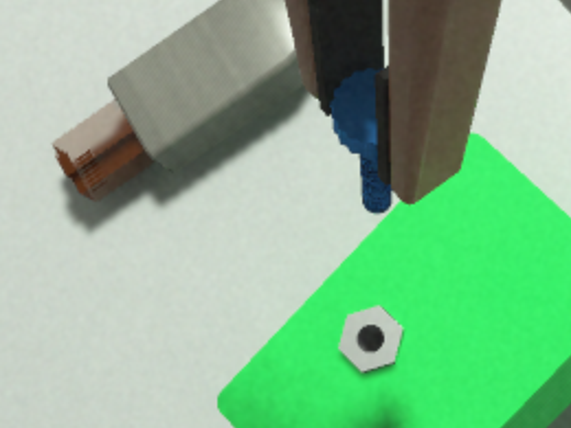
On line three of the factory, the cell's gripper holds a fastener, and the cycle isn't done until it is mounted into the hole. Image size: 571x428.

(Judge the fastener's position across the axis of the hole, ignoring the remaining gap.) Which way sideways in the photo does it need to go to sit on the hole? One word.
left

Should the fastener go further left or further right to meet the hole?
left

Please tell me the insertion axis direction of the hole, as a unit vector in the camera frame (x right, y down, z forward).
[0.23, 0.12, 0.97]

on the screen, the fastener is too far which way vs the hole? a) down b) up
b

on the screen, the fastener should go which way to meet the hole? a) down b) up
a

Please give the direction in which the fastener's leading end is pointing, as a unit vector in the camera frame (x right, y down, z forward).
[-0.01, 0.29, 0.96]

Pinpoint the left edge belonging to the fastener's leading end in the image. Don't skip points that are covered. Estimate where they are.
[362, 200]

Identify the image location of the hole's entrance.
[370, 338]

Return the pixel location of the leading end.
[377, 200]

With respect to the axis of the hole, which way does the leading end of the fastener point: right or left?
left

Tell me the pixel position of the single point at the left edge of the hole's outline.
[356, 339]

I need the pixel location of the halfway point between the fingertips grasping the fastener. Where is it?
[381, 127]

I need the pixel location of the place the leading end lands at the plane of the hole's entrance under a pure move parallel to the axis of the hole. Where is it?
[434, 253]

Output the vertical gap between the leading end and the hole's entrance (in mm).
34.7 mm

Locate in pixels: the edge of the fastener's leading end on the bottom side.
[377, 214]

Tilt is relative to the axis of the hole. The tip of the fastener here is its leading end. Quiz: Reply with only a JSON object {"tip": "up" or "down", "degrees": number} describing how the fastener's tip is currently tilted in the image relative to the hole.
{"tip": "down", "degrees": 9.9}

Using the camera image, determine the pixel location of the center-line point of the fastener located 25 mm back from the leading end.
[373, 112]

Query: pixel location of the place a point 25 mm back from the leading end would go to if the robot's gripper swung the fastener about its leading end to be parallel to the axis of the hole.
[321, 149]
